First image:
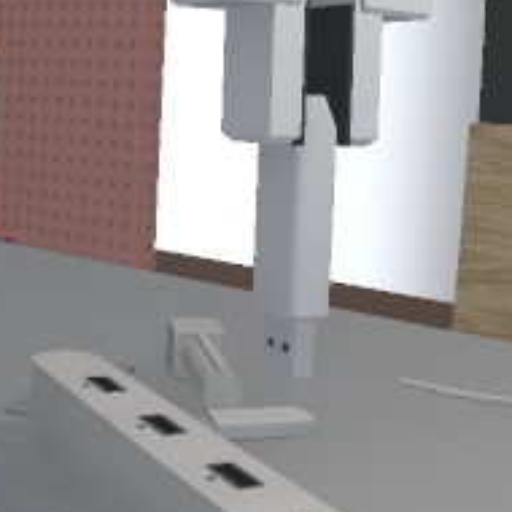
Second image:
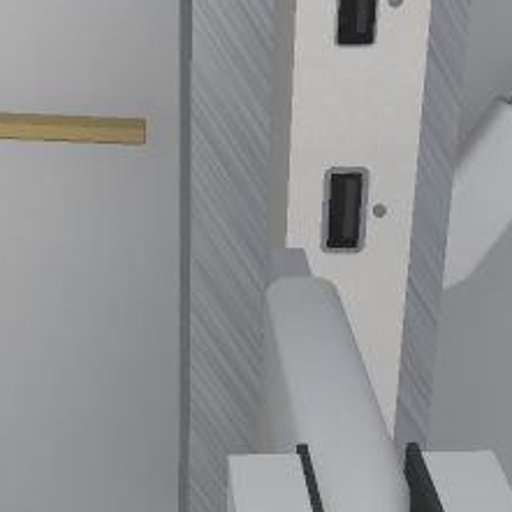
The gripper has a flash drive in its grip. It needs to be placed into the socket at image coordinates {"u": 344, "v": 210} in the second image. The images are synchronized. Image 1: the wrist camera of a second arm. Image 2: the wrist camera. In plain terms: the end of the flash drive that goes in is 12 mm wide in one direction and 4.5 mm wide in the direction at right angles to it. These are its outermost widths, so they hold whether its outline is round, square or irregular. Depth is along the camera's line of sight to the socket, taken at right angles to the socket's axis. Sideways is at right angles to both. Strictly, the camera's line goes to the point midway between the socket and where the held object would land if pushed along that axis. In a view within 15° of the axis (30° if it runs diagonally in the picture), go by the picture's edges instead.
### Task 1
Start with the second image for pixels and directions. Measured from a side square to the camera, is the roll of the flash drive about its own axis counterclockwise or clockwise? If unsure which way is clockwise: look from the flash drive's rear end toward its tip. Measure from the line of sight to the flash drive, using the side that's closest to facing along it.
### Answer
Clockwise

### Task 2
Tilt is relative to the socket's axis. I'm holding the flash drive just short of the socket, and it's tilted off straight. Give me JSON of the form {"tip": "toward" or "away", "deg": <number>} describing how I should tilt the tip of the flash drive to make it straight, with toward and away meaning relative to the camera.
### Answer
{"tip": "away", "deg": 2}

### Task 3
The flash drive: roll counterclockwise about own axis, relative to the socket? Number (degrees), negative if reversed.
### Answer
0

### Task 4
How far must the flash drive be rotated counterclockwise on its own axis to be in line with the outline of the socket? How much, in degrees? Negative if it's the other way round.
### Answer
0

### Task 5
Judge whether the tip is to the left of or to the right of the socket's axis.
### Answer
Left

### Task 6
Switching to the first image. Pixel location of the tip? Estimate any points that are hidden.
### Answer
x=286, y=372

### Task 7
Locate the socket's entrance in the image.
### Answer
x=234, y=475

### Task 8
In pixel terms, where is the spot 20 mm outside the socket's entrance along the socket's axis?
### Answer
x=240, y=376

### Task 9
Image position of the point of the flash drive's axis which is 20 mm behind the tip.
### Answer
x=291, y=270

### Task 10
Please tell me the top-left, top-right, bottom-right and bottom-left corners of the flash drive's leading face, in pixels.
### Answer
x=260, y=366, x=279, y=364, x=312, y=378, x=293, y=380

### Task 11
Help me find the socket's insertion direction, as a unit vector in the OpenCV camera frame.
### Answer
[-0.05, 0.98, 0.18]

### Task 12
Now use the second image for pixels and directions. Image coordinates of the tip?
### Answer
x=284, y=286

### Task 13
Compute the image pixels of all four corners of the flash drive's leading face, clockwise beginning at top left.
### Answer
x=269, y=246, x=303, y=246, x=299, y=324, x=266, y=324

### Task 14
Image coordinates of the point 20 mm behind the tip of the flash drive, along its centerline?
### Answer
x=308, y=374

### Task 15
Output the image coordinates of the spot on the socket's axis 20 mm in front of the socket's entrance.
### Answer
x=374, y=273

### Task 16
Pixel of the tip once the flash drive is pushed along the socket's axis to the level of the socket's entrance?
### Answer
x=266, y=225

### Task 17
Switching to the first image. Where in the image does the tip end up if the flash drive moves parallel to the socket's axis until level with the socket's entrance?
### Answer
x=279, y=463
